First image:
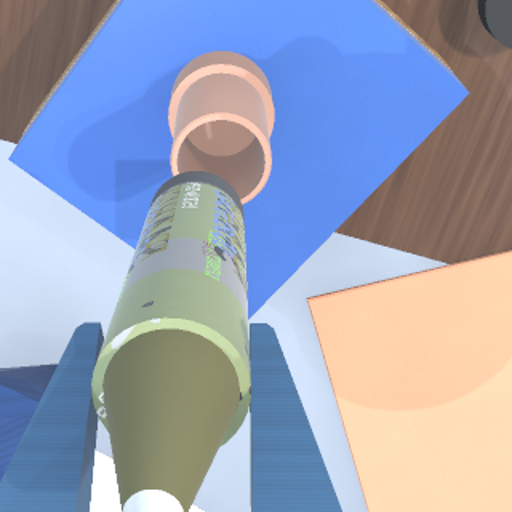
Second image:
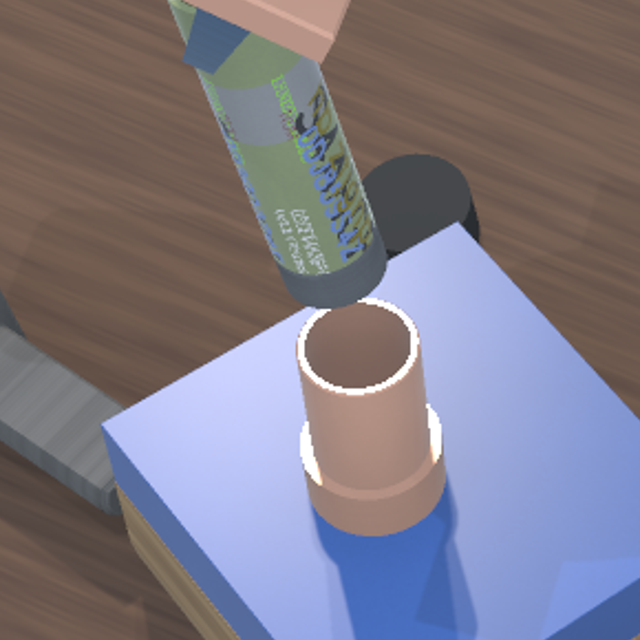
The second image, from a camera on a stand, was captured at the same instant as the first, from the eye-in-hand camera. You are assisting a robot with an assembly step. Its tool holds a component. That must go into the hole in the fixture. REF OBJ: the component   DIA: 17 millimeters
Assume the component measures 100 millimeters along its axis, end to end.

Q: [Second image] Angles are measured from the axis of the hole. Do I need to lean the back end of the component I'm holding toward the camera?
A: Yes.

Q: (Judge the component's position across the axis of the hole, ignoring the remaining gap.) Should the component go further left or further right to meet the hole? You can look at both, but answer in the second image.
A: right

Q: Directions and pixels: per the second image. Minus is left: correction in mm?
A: 1.7 mm

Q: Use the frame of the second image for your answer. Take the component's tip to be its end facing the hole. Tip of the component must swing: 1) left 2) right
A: 1

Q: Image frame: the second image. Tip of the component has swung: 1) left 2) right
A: 2

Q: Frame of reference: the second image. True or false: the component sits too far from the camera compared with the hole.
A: False
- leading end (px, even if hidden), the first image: (196, 216)
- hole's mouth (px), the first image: (221, 163)
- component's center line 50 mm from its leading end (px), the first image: (181, 321)
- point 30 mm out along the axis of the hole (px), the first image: (220, 224)
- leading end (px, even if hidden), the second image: (337, 271)
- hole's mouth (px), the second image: (358, 345)
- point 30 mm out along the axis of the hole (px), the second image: (343, 237)
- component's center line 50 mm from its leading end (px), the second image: (257, 65)
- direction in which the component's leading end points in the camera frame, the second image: [0.07, 0.60, 0.80]
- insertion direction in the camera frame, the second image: [-0.09, 0.59, 0.80]
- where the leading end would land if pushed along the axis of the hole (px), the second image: (350, 365)
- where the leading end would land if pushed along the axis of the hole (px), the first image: (200, 163)
